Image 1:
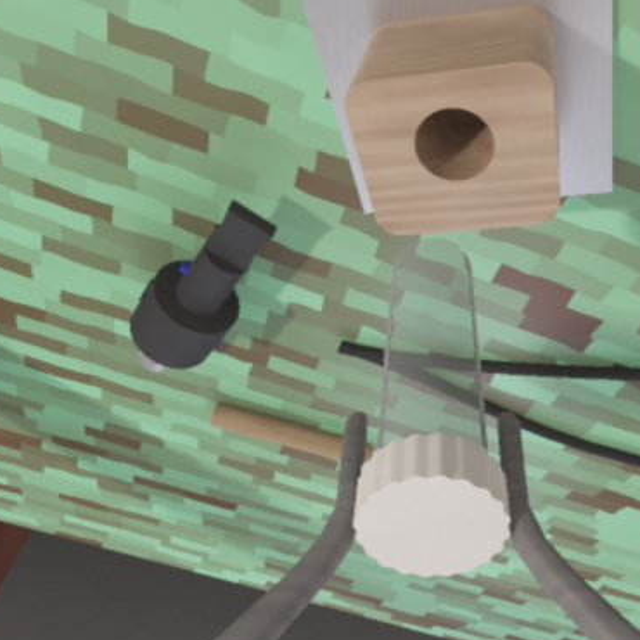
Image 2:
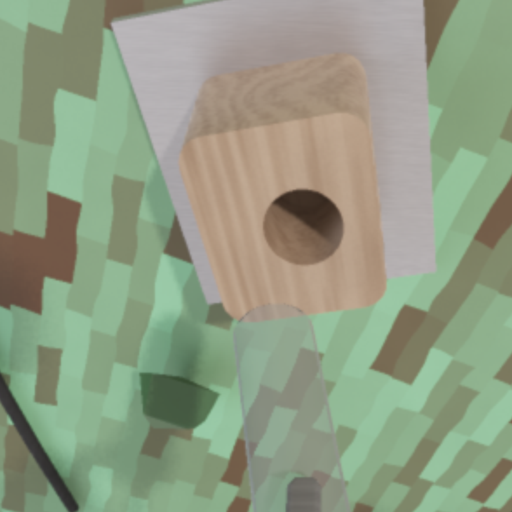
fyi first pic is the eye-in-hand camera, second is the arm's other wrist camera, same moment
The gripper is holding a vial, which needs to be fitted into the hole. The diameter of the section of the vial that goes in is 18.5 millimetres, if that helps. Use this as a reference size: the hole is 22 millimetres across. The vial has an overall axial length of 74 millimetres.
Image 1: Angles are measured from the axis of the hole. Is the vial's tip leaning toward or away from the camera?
It's leaning away from the camera.

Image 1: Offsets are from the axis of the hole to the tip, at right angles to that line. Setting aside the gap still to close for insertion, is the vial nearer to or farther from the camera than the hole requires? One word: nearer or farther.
farther

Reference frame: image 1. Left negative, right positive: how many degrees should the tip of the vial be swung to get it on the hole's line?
5°
